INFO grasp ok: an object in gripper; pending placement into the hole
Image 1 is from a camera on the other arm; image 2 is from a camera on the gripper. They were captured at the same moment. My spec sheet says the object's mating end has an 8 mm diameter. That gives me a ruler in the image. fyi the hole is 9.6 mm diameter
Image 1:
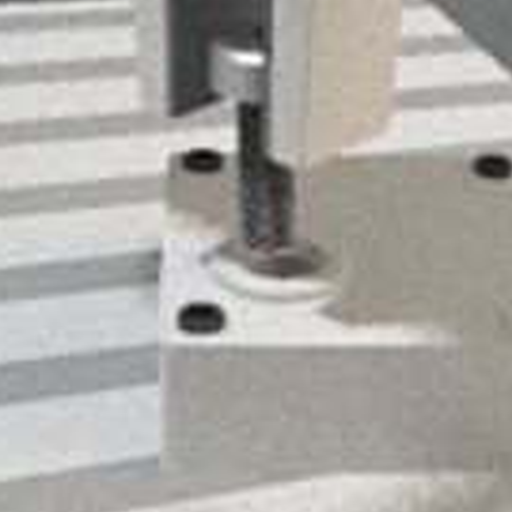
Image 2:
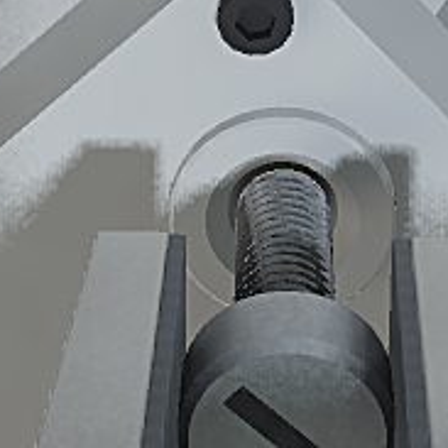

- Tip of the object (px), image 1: (265, 244)
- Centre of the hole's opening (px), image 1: (280, 257)
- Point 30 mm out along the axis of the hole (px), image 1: (284, 53)
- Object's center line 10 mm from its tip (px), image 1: (265, 177)
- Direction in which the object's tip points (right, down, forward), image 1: [-0.07, 0.85, 0.52]
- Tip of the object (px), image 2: (282, 209)
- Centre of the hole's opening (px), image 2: (282, 222)
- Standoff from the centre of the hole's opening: 3.1 mm
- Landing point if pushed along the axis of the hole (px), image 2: (283, 189)
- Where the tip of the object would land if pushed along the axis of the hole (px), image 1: (265, 264)
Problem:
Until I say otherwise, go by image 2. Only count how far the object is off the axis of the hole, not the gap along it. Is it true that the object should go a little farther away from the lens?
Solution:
Yes
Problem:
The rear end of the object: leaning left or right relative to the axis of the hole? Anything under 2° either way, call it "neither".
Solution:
neither
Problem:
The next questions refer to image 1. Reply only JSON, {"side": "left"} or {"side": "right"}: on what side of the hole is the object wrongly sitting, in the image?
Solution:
{"side": "left"}
